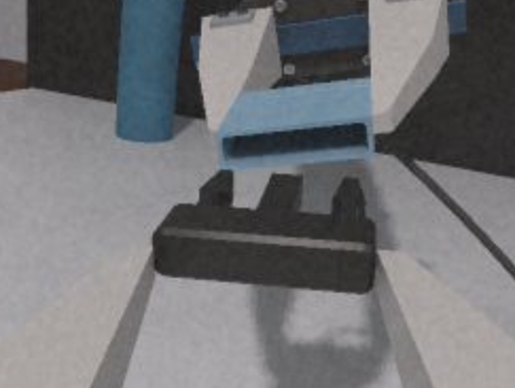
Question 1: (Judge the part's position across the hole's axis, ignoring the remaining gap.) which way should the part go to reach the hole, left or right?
left
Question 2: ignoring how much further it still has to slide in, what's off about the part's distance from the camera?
it's too far
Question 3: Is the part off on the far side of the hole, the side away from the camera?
Yes
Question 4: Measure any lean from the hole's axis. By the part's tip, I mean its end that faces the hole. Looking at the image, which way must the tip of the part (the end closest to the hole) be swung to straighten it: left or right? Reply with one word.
left
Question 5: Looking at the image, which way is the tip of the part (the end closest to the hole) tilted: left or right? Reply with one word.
right
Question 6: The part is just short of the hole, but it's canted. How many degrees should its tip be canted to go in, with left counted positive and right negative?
+2.0°
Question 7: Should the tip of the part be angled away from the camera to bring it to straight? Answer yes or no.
no
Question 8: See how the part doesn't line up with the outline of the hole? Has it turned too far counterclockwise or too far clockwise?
clockwise
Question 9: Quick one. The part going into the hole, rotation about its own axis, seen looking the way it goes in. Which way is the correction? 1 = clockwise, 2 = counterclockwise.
2
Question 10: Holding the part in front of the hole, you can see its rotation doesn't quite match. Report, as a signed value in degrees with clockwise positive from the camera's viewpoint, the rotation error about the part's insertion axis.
+9.4 degrees
